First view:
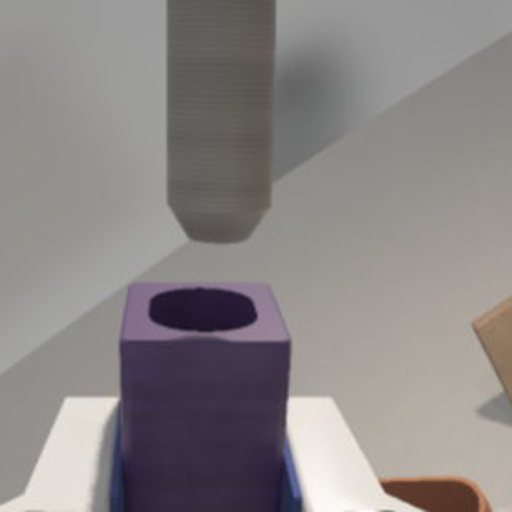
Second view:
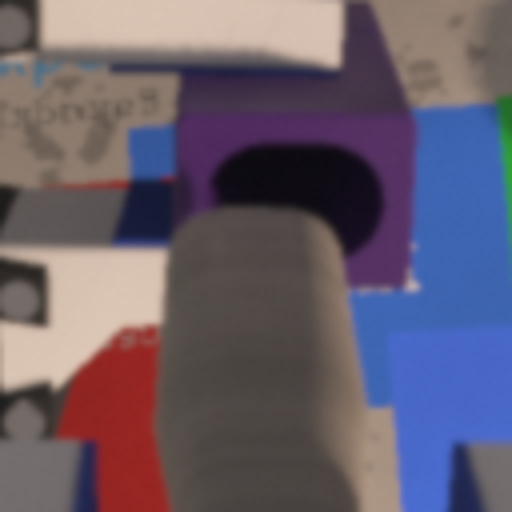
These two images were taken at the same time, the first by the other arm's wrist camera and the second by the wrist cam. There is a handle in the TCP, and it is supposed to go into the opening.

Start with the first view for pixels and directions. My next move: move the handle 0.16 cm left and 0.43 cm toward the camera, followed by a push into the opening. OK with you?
Not yet. That move goes the wrong way. Shift the handle 0.16 cm left and 0.43 cm away from the camera. Then guide it straight in.
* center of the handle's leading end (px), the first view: (217, 234)
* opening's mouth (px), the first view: (202, 308)
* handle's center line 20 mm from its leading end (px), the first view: (219, 55)
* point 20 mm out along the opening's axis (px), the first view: (204, 142)
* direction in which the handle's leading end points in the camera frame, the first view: [0.00, 0.90, 0.44]
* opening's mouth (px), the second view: (294, 203)
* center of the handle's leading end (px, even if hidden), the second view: (252, 251)
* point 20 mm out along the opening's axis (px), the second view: (303, 274)
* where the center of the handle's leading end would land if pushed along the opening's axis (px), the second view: (250, 216)
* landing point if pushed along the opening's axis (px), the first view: (215, 319)
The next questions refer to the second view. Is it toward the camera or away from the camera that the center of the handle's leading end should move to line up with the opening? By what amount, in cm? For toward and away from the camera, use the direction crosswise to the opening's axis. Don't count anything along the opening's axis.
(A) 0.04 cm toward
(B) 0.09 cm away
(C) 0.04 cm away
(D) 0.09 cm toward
D
